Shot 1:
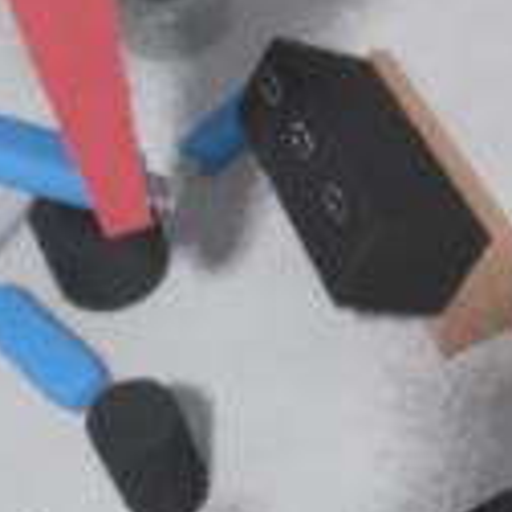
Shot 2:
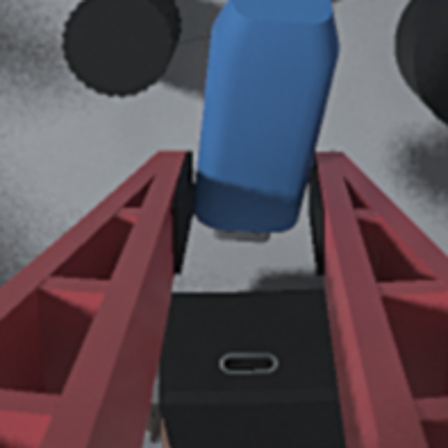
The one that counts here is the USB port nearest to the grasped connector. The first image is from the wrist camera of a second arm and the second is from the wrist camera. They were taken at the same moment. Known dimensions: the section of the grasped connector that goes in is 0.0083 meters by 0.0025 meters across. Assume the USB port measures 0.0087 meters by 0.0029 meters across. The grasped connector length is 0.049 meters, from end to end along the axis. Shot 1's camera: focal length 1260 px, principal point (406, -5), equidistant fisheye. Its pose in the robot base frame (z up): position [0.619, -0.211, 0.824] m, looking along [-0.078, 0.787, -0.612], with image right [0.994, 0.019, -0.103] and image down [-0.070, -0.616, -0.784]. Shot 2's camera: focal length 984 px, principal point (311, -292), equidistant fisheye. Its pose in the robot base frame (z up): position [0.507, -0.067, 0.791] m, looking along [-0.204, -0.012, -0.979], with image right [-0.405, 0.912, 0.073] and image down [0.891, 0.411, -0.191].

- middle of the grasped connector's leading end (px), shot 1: (173, 193)
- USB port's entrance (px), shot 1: (335, 201)
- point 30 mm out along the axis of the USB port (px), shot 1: (210, 181)
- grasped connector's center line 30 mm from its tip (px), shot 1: (29, 157)
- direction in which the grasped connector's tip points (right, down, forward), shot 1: [0.82, 0.28, 0.49]
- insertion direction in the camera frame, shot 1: [0.78, 0.22, 0.58]
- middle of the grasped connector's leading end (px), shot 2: (241, 235)
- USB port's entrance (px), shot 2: (248, 363)
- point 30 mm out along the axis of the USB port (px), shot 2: (244, 280)
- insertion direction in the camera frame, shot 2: [-0.03, 0.90, 0.44]
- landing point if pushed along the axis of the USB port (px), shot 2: (246, 343)
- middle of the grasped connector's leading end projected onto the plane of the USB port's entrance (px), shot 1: (327, 217)

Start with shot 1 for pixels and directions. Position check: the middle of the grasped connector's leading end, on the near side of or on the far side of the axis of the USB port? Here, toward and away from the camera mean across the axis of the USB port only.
far side

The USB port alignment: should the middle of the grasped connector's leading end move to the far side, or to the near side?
near side

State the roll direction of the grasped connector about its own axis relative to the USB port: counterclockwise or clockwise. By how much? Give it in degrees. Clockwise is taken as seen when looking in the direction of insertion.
clockwise, 2°

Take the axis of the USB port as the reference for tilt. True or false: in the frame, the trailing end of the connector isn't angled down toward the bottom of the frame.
True

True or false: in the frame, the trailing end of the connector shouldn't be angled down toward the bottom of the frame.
False

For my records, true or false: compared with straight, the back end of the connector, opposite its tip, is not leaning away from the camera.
False

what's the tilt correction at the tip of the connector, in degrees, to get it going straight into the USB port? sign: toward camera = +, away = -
-5°
